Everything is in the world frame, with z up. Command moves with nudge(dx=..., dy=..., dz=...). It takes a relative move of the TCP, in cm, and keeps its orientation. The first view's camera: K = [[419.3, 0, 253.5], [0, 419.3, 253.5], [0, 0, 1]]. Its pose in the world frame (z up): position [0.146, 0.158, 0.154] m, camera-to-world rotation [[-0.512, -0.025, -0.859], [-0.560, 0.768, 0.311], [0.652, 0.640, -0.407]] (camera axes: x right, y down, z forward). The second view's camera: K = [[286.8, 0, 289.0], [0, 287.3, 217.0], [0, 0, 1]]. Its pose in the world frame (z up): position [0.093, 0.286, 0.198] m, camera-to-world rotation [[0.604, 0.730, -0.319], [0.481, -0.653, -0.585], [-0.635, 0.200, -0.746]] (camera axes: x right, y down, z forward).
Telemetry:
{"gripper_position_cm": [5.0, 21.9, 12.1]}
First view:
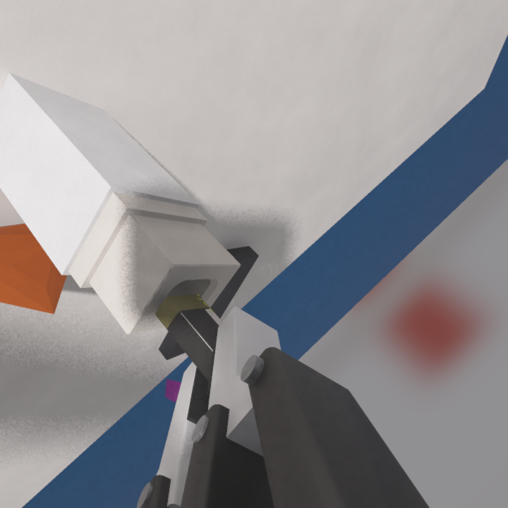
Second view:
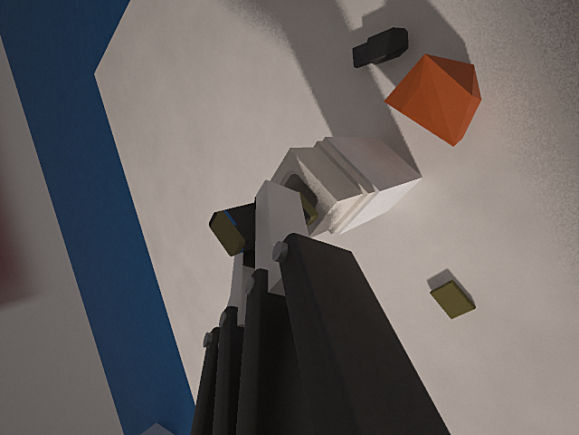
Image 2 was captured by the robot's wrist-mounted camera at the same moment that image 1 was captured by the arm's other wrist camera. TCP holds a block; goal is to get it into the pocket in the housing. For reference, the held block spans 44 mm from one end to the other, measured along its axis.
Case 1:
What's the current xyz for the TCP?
[5.0, 21.9, 12.1]
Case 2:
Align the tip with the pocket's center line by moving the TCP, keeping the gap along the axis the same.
nudge(dx=-0.7, dy=0.0, dz=0.0)
